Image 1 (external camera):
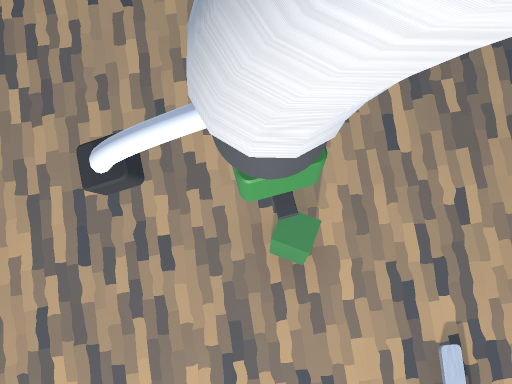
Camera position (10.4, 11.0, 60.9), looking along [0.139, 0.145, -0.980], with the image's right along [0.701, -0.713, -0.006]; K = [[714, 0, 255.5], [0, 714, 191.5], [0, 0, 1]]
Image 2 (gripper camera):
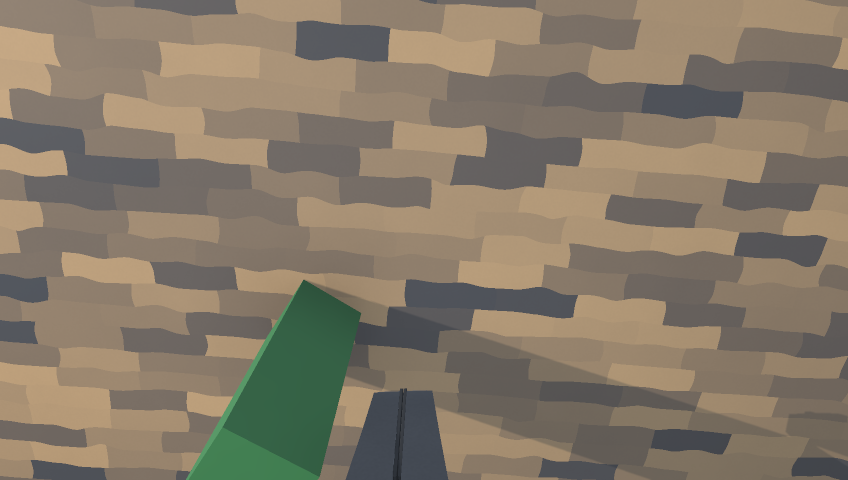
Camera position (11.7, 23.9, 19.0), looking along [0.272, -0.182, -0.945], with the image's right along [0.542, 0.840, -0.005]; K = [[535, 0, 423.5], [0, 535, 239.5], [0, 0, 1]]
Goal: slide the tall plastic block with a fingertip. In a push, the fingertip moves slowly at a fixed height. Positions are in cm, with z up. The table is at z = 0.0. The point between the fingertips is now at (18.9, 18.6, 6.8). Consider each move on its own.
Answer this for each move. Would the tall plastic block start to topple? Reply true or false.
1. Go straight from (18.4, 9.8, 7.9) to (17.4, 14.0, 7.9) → true
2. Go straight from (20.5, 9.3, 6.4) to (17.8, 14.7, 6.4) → true
